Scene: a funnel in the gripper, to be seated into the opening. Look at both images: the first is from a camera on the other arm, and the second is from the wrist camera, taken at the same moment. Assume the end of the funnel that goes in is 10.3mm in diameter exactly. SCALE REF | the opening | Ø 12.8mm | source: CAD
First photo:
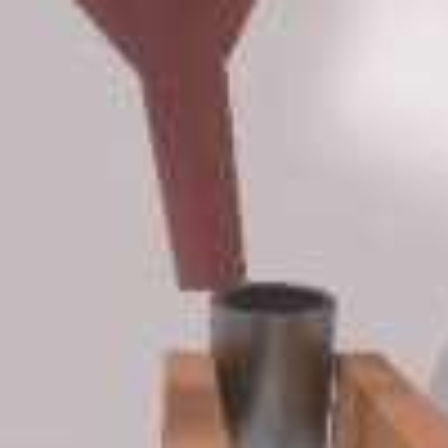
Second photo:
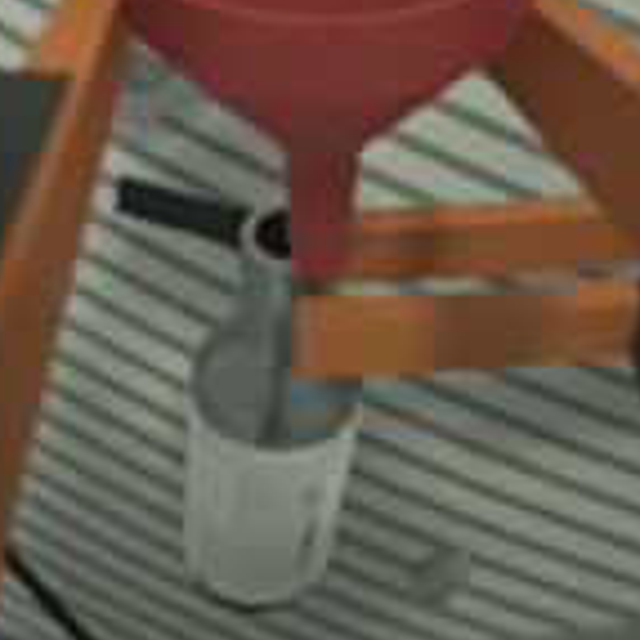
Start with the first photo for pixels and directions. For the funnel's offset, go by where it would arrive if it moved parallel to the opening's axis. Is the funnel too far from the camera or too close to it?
Too close to the camera, by 4.3 mm.
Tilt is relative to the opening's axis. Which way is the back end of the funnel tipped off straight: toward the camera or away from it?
The back end is tipped away from the camera.
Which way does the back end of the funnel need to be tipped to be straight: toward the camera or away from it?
The back end needs to be tipped toward the camera.
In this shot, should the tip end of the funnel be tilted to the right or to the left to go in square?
It should be tilted to the left.
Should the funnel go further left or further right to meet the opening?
right
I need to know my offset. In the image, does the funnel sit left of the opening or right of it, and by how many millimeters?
Left of it, 7.4 mm
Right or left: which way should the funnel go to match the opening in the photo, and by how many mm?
Right, 7.4 mm
